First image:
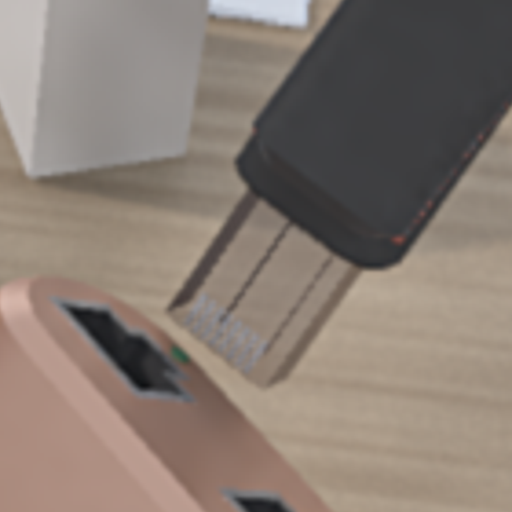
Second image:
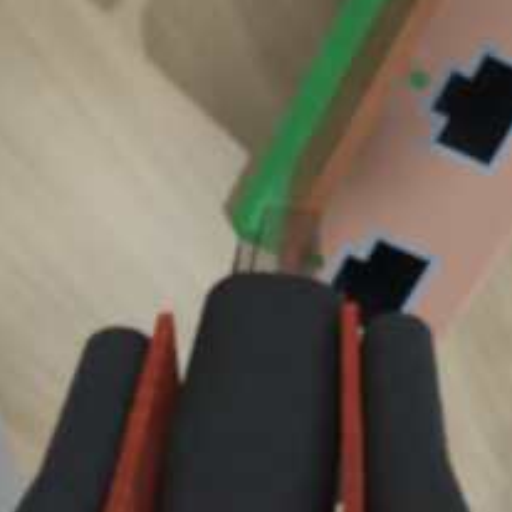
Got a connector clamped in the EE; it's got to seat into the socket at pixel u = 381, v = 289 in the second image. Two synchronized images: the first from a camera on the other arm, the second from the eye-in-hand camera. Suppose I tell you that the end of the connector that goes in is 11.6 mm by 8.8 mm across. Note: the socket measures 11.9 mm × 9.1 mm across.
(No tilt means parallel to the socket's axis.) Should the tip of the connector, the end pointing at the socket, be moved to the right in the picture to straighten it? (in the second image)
No
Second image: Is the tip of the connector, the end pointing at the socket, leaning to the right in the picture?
Yes
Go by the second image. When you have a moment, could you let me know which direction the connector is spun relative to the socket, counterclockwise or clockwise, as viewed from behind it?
Counterclockwise
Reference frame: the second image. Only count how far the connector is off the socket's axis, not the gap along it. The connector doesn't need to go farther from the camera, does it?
Yes, it does.
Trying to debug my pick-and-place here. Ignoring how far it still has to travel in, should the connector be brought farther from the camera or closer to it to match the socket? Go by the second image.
Farther
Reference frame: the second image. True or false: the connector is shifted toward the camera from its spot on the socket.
True
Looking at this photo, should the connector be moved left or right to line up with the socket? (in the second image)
It should be moved right.
